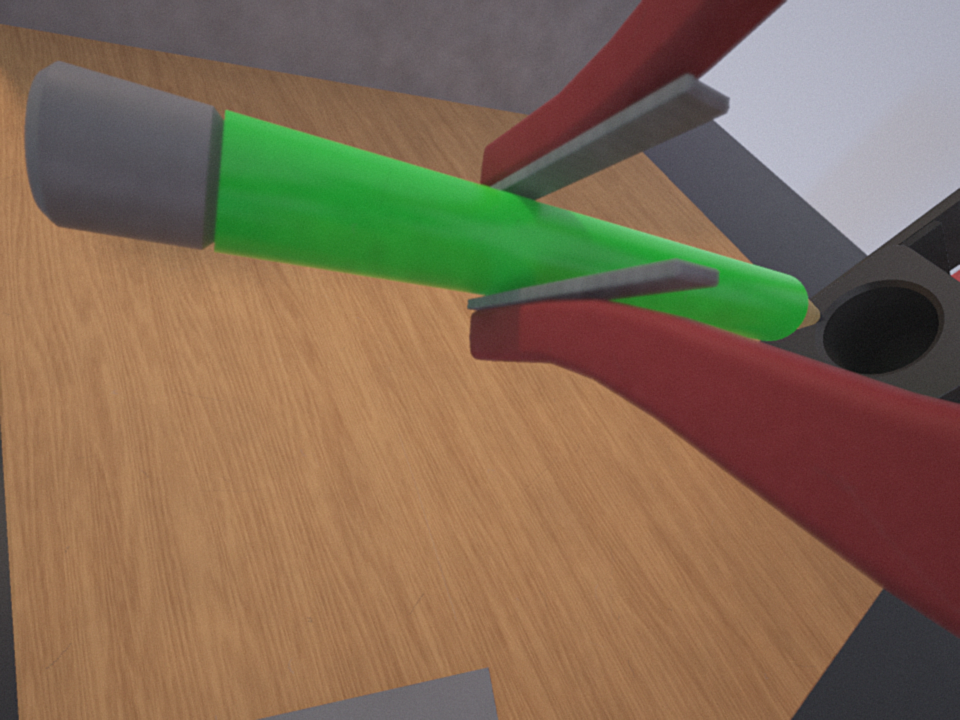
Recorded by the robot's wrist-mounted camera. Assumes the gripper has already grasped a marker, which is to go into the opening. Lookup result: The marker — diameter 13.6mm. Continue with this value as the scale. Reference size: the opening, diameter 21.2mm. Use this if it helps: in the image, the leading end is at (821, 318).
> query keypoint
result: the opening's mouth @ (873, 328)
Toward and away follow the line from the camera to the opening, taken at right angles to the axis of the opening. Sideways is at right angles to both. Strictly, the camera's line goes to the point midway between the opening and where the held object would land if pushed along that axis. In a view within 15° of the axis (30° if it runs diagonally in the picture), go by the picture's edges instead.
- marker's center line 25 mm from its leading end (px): (756, 303)
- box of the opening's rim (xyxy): [820, 284, 936, 372]
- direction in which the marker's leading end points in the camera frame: [0.86, 0.07, 0.50]
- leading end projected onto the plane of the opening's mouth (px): (844, 337)
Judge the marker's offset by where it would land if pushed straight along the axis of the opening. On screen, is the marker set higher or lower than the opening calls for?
lower
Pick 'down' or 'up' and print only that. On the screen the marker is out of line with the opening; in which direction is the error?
down
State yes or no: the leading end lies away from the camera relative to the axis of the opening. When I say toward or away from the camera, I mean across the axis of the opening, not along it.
yes
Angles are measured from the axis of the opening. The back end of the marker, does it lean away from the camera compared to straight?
No
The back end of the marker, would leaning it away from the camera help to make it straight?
Yes
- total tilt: 16 degrees
